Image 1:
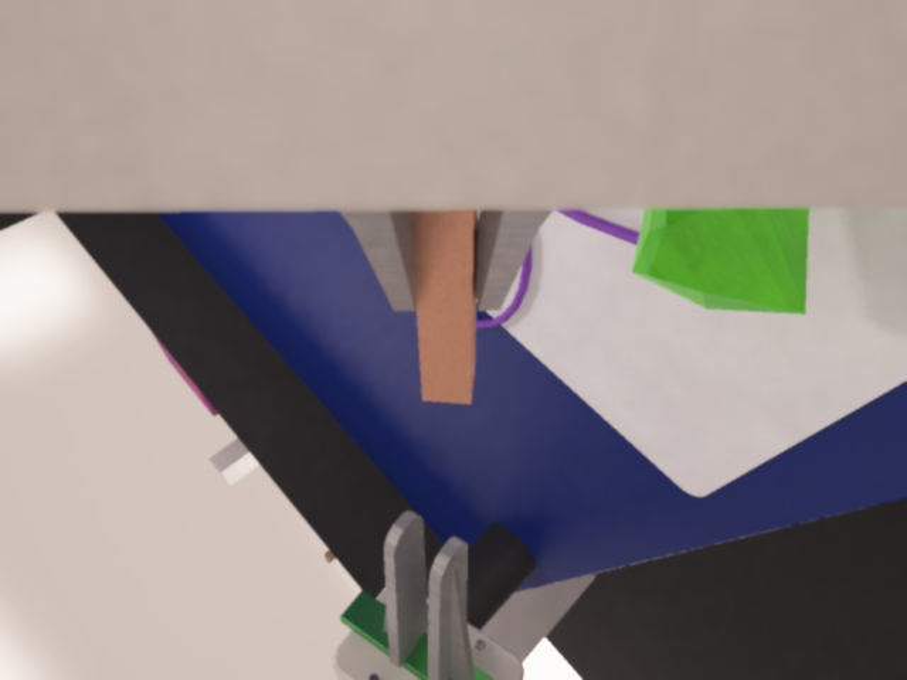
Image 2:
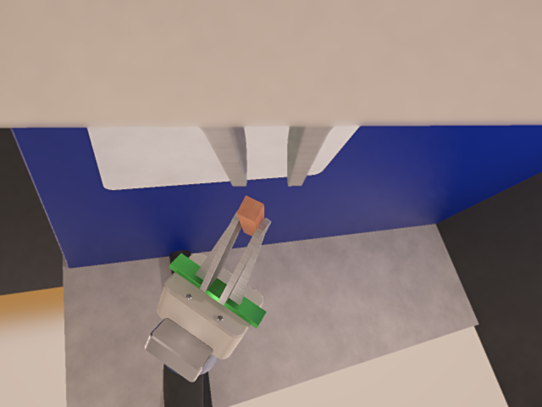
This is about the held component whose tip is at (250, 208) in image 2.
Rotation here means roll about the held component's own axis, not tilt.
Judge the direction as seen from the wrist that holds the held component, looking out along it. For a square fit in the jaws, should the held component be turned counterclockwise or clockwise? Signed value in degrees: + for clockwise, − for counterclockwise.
-7
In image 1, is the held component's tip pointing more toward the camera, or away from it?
Away
